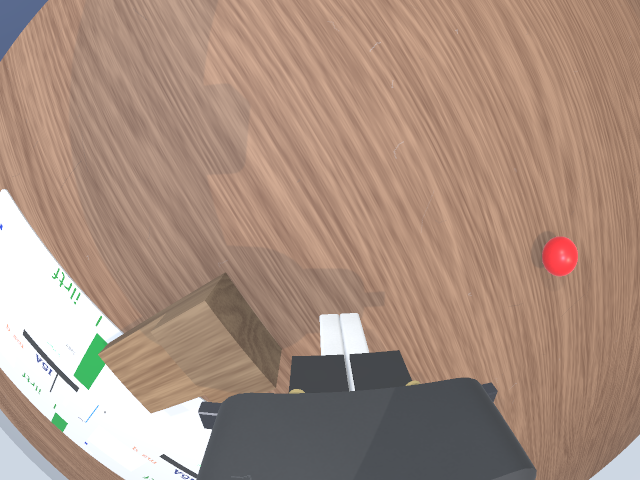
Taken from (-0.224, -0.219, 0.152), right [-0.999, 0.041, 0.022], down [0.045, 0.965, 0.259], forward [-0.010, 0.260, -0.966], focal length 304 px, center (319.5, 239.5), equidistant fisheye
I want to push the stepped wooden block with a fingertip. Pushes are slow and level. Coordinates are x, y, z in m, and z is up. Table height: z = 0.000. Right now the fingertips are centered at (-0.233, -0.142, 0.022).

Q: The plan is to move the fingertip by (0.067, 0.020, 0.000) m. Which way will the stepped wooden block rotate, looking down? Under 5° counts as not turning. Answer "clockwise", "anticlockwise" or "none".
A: none

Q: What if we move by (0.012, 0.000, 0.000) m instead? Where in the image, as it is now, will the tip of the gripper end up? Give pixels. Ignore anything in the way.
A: (314, 322)
